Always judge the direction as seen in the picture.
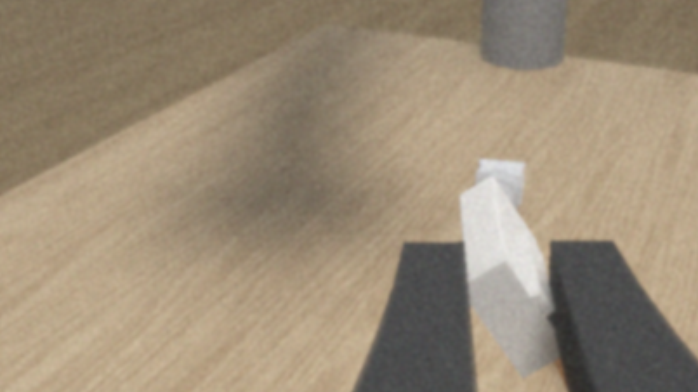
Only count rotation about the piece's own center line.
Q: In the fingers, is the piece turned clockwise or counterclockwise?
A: Counterclockwise
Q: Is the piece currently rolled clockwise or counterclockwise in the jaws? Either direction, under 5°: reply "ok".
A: Counterclockwise
